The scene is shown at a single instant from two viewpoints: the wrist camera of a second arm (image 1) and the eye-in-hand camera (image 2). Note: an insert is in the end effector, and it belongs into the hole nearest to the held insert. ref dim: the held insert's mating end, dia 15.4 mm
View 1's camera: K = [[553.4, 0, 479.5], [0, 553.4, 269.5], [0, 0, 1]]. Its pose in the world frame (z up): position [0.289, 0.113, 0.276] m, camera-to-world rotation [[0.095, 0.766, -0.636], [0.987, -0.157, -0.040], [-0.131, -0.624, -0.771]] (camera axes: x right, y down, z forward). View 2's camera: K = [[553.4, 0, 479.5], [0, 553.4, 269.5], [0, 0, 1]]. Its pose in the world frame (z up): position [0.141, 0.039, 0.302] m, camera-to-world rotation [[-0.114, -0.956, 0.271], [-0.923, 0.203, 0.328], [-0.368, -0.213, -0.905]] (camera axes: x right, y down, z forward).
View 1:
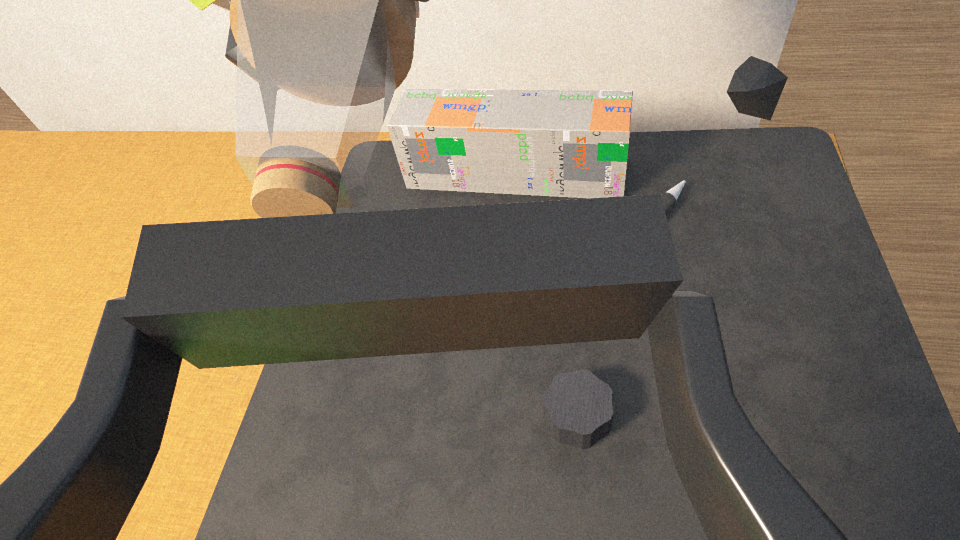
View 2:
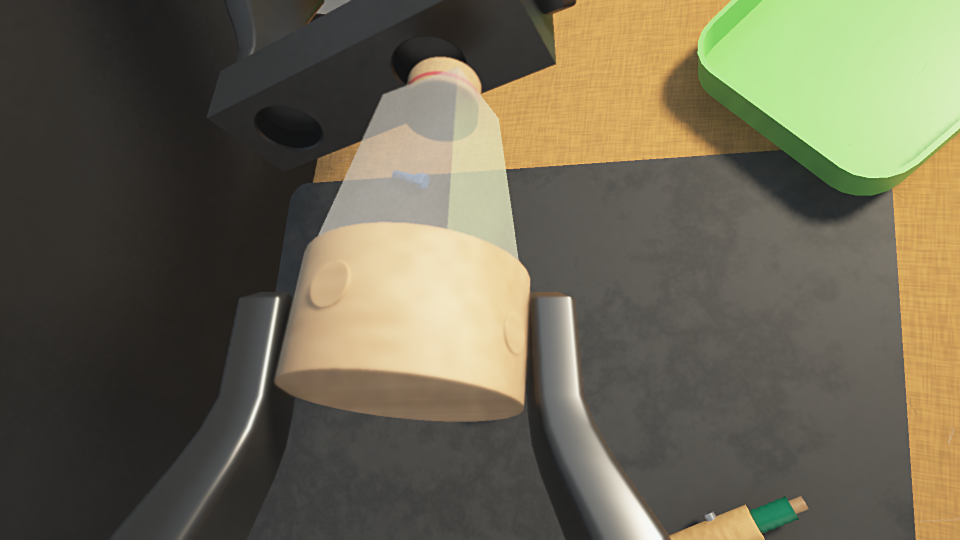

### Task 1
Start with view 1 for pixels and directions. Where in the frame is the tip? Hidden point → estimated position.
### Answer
[293, 210]
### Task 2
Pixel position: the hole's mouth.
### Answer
[322, 253]
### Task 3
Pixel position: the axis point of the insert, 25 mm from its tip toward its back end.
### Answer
[312, 109]
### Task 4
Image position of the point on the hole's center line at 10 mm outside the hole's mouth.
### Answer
[325, 208]
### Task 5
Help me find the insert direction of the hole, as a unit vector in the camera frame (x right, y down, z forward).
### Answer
[0.07, 0.89, -0.45]
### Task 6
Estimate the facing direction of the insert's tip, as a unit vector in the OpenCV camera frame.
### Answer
[0.00, 0.89, -0.45]
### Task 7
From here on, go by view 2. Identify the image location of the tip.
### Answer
[445, 83]
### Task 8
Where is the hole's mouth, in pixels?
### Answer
[429, 67]
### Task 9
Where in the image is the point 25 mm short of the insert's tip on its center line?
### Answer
[431, 184]
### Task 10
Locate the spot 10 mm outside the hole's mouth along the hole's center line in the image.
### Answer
[426, 101]
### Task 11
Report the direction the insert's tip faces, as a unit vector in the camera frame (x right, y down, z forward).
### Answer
[0.08, -0.91, 0.41]
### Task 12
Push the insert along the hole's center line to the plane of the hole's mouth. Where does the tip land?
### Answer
[446, 53]
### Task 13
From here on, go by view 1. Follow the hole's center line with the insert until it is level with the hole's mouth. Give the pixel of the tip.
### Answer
[289, 251]
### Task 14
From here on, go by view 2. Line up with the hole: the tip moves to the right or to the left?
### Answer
left
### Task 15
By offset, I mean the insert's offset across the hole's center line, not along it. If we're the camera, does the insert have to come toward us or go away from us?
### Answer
away from us
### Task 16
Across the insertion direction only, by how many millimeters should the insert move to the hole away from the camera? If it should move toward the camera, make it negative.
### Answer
+4.5 mm
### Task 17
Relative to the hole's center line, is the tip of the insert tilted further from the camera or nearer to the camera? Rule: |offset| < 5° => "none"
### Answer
none
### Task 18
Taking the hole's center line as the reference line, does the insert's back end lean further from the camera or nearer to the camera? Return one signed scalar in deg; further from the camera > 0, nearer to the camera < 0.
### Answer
2.7
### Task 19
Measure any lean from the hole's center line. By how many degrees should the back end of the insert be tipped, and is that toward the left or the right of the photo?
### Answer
3.6°, toward the right.
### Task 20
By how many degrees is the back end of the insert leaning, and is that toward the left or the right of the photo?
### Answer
3.6°, toward the left.
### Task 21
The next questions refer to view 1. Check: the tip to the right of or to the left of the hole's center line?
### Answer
left
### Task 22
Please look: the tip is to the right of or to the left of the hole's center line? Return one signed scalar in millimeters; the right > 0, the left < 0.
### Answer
-5.8
